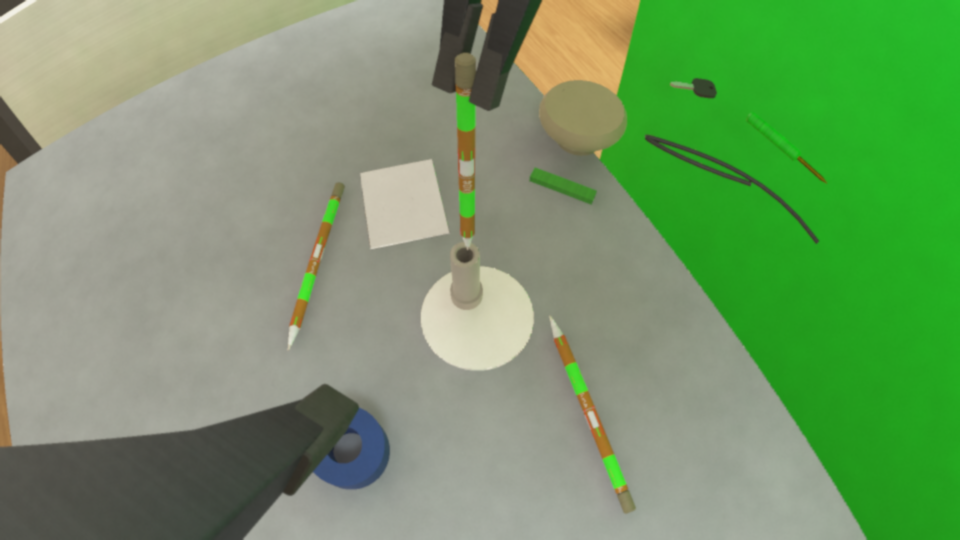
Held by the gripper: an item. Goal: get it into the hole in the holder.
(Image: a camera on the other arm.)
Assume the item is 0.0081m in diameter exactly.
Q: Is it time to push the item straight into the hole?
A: No. Tilt the item's back end 2° towards the camera, pivoting on its lower end. Shift the item 2 mm left and 3 mm towards the camera. Then slide it straight in.

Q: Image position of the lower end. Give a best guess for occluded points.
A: [467, 249]

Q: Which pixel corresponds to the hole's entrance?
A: [464, 254]

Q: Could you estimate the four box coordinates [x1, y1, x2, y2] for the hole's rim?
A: [455, 246, 473, 261]

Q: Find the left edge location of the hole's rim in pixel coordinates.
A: [455, 254]

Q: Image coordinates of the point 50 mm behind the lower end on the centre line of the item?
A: [467, 196]

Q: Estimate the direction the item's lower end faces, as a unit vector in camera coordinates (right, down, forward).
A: [-0.01, 0.51, 0.86]

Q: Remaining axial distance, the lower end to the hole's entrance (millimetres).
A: 1 mm

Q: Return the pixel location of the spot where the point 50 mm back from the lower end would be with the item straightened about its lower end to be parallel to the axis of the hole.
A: [465, 199]

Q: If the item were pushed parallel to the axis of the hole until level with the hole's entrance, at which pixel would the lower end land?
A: [467, 250]
